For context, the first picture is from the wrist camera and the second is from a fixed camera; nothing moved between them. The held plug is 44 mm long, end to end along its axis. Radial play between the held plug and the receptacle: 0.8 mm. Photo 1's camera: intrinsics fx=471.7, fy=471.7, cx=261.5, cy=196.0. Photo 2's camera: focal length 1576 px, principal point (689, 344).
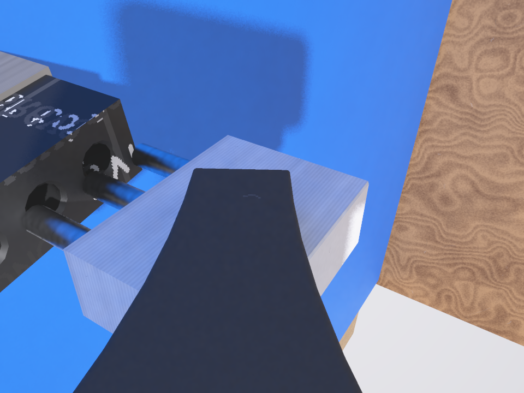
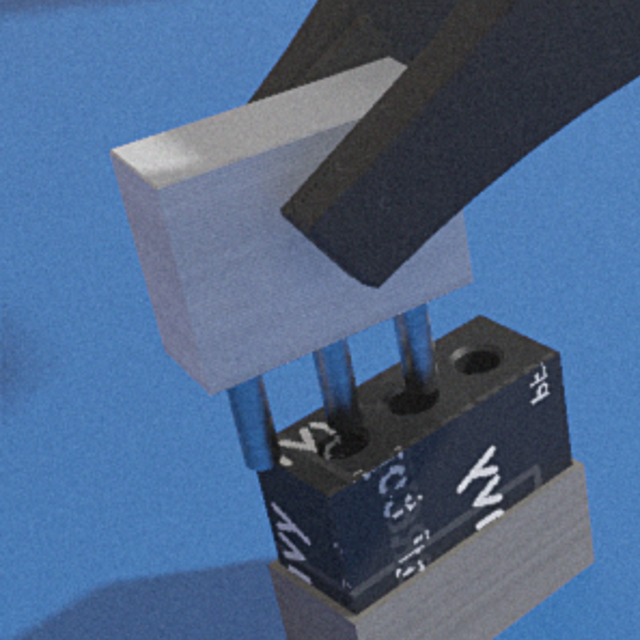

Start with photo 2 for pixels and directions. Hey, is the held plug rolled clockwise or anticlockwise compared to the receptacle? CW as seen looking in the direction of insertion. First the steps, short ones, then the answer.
Across its tip, its midline runs from (248, 466) to (436, 379)
Matched to the receptacle, that would run from (257, 474) to (426, 373)
So it's rolled about 9° clockwise
Final answer: Clockwise
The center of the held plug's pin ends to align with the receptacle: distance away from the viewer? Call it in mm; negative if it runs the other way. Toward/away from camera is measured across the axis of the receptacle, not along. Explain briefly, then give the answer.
Photo 2: tip at (345, 421), receptacle at (410, 398)
Photo 1: tip at (93, 183), receptacle at (47, 203)
Let g be the gap along the axis, d the offset away from photo 2's camera, and s the offset to the right in photo 2
s ≈ -9.0 mm
In photo 2 it looks -1.5 mm out along the axis: 0.83 g + 0.56 d + 0.01 s = -1.5
In photo 1 it looks -6.8 mm across the axis (down is positive): 0.87 d + 0.49 s = -6.8
Solving: g = 0.2 mm, d = -2.7 mm
Final answer: +2.7
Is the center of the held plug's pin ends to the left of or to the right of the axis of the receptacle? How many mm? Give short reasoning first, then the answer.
Tip at (345, 421), receptacle at (410, 398)
Gap along the axis ≈ 0.2 mm
Pushed straight in, it lands at (345, 422)
Its miss has a component of 68.8 px to the left
Scale that way ≈ 7.61 px/mm
Offset = 68.8 / 7.61 = 9.0 mm
Final answer: Left, 9.0 mm
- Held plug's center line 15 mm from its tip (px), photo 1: (156, 211)
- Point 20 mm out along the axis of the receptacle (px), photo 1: (136, 248)
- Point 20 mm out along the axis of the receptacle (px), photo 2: (388, 271)
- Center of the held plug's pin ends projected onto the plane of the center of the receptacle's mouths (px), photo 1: (92, 183)
